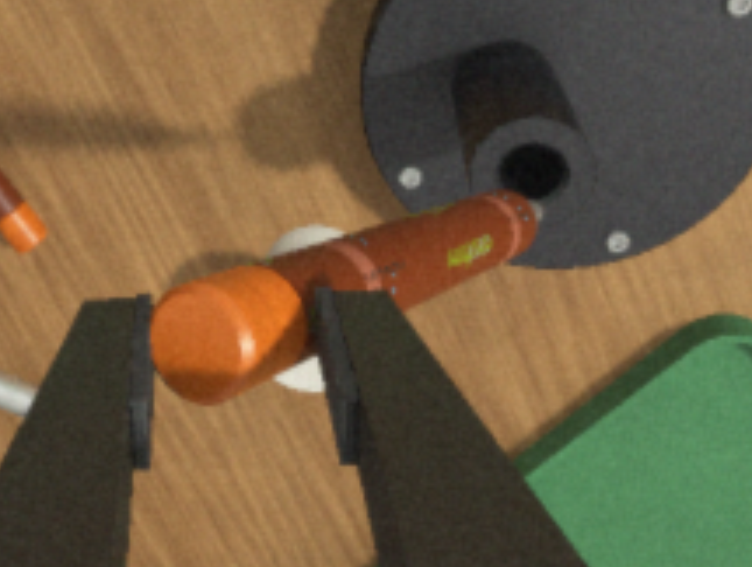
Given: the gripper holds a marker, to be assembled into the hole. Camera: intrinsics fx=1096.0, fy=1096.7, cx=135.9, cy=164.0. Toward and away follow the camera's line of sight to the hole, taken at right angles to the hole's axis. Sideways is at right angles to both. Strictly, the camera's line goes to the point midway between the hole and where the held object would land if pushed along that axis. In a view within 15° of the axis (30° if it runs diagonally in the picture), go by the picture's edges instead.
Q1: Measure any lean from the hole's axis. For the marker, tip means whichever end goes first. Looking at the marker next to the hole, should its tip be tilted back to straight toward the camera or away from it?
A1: Its tip should be tilted back toward the camera.
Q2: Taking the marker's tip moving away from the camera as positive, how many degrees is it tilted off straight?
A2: 25°
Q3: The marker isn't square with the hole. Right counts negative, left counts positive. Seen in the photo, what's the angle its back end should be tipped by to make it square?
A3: -15°
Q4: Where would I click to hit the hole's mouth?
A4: (531, 175)
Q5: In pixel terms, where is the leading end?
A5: (542, 207)
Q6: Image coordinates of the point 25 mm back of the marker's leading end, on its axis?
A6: (511, 219)
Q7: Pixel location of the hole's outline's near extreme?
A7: (523, 148)
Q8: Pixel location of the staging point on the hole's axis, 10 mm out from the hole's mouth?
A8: (537, 193)
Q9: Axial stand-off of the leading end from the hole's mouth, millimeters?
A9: 19.8 mm
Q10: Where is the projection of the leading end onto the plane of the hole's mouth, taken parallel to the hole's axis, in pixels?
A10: (531, 171)
